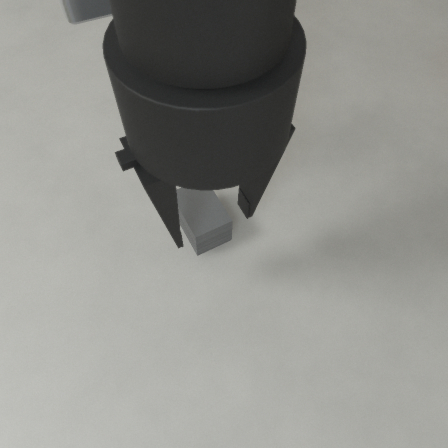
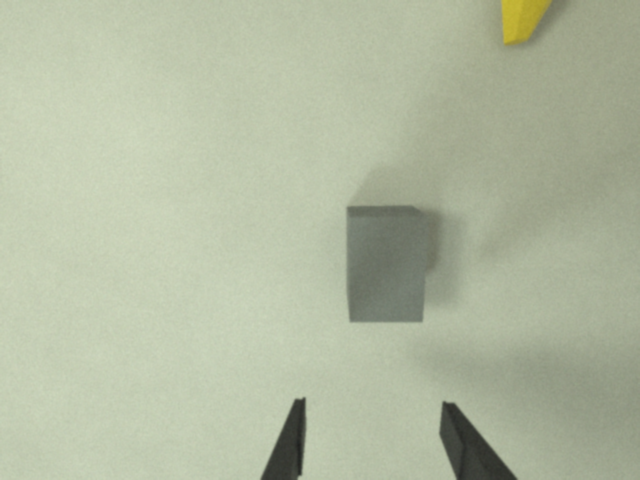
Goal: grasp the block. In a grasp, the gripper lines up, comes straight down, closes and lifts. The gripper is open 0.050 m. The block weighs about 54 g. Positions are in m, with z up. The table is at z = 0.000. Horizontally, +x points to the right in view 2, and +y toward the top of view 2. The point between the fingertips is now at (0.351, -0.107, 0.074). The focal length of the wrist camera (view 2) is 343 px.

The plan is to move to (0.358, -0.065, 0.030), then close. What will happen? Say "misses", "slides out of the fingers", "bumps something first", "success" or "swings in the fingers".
success

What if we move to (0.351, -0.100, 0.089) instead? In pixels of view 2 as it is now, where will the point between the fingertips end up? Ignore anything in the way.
(378, 431)

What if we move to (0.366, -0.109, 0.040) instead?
(397, 365)

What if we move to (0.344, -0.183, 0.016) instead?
(345, 451)
